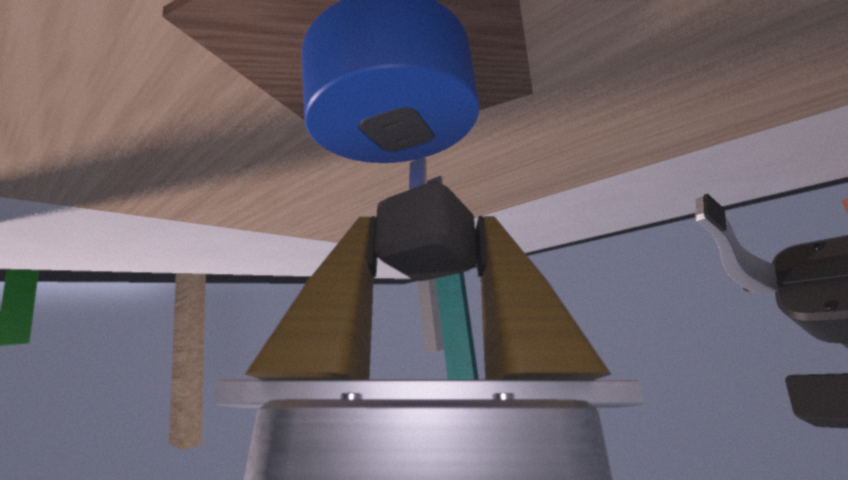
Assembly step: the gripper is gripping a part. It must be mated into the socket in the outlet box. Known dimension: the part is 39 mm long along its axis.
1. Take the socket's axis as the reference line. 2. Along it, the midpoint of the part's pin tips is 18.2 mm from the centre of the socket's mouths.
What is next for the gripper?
Tilt the part's rear end 6° right and 15° away from the camera, pivoting on its tip. Roll it 10° clockwise, as seen from its rear end. Move the part 9.3 mm left and 2.5 mm away from the camera. Then slide it straight in.
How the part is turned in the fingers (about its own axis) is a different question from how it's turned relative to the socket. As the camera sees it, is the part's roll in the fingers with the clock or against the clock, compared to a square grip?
against the clock
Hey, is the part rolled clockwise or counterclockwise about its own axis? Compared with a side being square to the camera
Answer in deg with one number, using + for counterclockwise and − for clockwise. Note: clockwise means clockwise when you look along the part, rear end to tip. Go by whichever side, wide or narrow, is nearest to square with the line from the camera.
31
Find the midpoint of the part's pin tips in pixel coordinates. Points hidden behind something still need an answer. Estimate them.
(426, 169)
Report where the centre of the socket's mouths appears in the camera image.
(398, 132)
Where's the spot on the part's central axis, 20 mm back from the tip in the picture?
(426, 214)
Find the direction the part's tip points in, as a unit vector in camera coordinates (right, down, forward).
[0.00, -0.89, 0.46]
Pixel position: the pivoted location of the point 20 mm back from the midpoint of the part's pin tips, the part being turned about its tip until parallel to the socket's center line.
(433, 219)
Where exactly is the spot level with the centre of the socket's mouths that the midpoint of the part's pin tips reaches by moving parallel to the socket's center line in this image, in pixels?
(421, 126)
